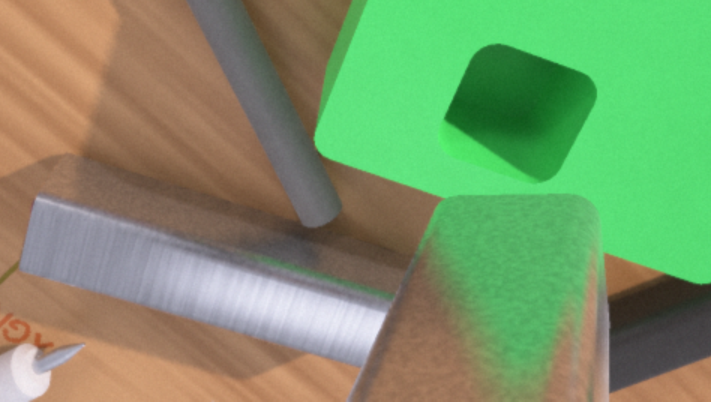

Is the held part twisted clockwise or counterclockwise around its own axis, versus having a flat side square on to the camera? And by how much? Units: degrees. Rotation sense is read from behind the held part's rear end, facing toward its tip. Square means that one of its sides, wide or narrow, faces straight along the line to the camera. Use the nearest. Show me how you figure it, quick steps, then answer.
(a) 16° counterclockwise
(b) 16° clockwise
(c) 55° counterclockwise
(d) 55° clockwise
Across its tip, its midline runs from (443, 268) to (601, 270)
Square to the camera, that would run from (444, 249) to (599, 290)
So it's rolled about 16° counterclockwise
So: a
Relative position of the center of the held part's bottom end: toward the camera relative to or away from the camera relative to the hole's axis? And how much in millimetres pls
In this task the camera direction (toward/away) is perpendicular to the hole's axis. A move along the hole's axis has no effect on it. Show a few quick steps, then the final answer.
Tip at (520, 269), hole at (516, 115)
Gap along the axis ≈ 42.9 mm
Pushed straight in, it lands at (483, 111)
Its miss has a component of 12.4 px toward the camera
Scale that way ≈ 5.33 px/mm
Offset = 12.4 / 5.33 = 2.3 mm
So: toward, 2.3 mm
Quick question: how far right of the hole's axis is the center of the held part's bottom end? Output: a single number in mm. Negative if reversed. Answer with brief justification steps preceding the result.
Tip at (520, 269), hole at (516, 115)
Gap along the axis ≈ 42.9 mm
Pushed straight in, it lands at (483, 111)
Its miss has a component of 30.2 px left
Scale that way ≈ 6.01 px/mm
Offset = 30.2 / 6.01 = 5.0 mm
So: -5.0
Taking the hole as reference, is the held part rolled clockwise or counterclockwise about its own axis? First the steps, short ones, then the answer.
Across its tip, its midline runs from (443, 268) to (601, 270)
Matched to the hole, that would run from (449, 233) to (593, 305)
So it's rolled about 30° counterclockwise
So: counterclockwise
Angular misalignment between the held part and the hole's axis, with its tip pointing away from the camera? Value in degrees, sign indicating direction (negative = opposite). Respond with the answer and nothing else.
11
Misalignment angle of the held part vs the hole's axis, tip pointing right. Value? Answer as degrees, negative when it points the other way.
12
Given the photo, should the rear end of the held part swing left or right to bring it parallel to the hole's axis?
right
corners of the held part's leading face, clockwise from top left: (434, 197), (594, 195), (607, 342), (452, 336)
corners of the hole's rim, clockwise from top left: (481, 35), (606, 81), (548, 190), (429, 149)
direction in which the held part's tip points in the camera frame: [0.28, -0.24, 0.93]
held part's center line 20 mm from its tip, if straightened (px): (549, 393)
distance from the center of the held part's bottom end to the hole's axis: 5.5 mm
